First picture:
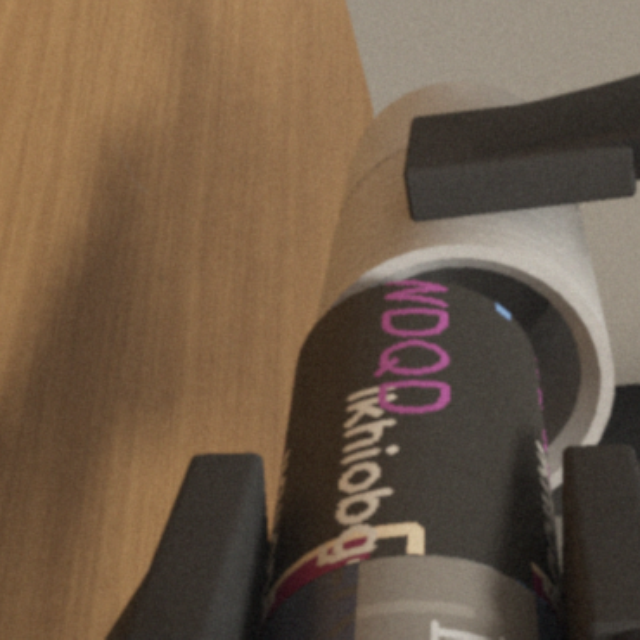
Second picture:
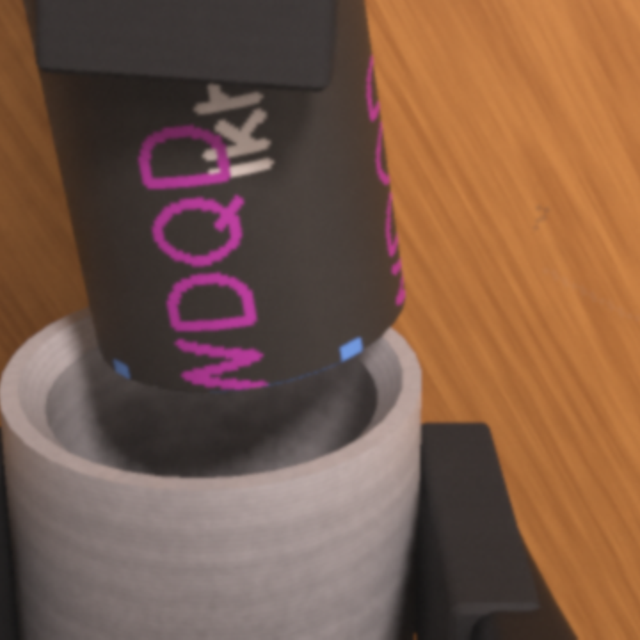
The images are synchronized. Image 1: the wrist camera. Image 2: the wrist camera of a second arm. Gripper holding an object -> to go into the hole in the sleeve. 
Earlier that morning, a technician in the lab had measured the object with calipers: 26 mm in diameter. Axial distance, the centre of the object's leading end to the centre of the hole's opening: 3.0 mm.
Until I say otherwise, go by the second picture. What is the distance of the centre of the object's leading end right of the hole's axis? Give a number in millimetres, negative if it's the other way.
+3.4
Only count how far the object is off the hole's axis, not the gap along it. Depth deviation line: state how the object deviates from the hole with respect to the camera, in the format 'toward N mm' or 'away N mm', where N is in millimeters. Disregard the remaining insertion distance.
away 4.1 mm
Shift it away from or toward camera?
Toward
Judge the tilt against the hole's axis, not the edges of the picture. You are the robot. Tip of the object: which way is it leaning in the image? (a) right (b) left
a
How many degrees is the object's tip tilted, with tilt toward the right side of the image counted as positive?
8°
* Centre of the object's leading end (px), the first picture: (417, 378)
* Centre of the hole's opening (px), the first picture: (460, 386)
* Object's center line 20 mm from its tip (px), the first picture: (415, 511)
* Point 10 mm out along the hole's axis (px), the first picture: (460, 435)
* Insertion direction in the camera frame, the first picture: [-0.03, -0.34, 0.94]
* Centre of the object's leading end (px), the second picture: (252, 315)
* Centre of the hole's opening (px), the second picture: (211, 371)
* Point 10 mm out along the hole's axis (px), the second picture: (208, 259)
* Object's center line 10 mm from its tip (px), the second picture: (232, 205)
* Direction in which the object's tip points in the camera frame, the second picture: [0.15, 0.94, 0.31]
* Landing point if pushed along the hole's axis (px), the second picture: (252, 347)
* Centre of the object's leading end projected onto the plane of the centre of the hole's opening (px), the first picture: (418, 365)
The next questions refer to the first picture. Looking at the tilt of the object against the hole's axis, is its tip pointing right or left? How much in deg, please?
1 degree left
